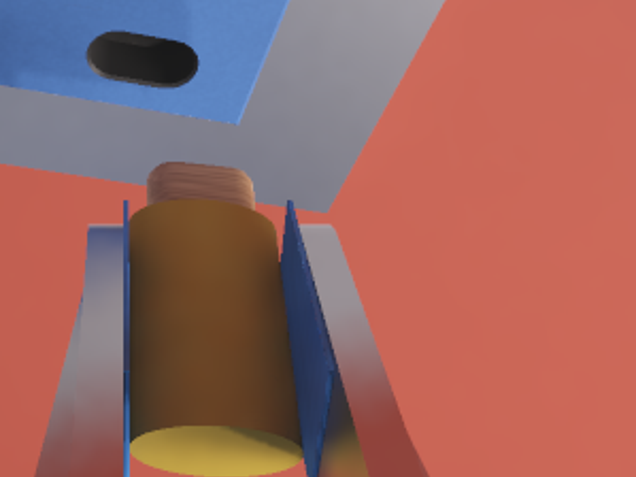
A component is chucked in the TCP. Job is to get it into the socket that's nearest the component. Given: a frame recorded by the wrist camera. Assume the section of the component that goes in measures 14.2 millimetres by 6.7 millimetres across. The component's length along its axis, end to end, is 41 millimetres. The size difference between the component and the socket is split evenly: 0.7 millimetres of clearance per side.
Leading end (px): (199, 181)
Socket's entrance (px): (142, 60)
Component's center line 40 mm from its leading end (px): (216, 447)
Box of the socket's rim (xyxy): [89, 33, 195, 86]
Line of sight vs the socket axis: 39.3 deg
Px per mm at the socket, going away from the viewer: 5.5
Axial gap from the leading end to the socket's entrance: 2.3 cm
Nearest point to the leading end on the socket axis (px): (144, 173)
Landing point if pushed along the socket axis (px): (192, 68)

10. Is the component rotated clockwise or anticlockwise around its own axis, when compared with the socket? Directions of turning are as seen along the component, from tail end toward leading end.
Anticlockwise

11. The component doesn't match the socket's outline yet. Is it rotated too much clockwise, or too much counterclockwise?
It's rotated too much counterclockwise.

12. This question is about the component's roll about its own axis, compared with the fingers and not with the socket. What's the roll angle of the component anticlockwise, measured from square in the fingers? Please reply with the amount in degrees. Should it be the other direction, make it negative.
-8.5

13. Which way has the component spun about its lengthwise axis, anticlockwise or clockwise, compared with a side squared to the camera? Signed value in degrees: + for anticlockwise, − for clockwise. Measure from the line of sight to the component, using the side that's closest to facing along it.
-14.4

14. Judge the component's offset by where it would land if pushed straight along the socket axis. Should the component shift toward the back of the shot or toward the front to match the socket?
Toward the front
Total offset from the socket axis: 0.7 cm
